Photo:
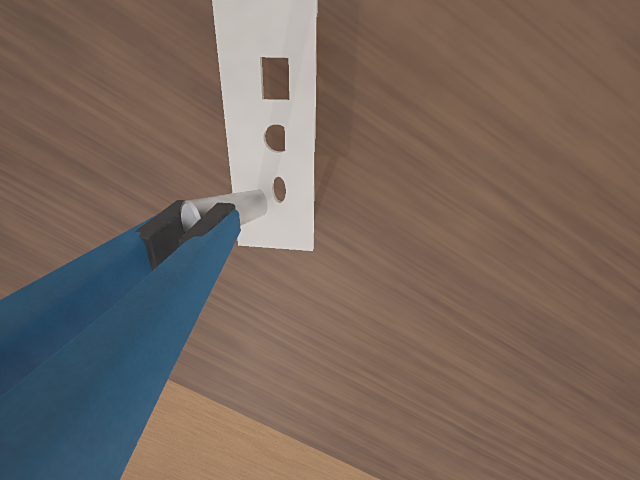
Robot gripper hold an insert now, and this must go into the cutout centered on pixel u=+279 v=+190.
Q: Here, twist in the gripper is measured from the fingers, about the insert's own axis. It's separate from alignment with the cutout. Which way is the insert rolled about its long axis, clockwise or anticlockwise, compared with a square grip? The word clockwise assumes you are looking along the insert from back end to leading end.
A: Anticlockwise
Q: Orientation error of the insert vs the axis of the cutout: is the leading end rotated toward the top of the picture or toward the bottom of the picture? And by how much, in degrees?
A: Down, 17 deg
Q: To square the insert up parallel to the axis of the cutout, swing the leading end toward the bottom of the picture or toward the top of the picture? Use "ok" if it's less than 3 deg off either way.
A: Up
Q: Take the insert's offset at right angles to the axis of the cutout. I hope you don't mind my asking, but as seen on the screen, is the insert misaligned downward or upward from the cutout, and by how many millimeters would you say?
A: Downward, 6.4 mm
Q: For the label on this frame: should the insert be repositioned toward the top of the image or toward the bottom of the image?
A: Top
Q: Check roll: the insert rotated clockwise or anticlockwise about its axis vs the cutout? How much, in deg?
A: Anticlockwise, 12 deg
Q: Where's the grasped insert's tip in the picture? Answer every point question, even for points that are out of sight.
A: (261, 202)
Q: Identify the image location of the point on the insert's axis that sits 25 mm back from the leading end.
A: (246, 206)
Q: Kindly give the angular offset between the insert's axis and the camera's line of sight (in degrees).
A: 16 deg
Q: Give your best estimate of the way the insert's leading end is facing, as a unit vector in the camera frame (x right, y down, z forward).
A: [0.10, -0.19, 0.98]
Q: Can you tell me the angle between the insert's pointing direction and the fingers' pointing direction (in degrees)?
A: 17 deg
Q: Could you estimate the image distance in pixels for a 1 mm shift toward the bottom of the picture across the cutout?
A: 1.8
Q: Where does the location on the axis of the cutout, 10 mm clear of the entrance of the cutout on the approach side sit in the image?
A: (274, 196)
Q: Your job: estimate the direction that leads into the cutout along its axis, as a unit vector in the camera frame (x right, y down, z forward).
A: [0.11, -0.46, 0.88]
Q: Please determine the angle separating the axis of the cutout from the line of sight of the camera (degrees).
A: 23 deg
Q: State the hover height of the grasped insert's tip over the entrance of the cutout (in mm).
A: 2.7 mm
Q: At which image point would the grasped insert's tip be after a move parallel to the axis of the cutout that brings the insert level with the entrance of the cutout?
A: (262, 200)
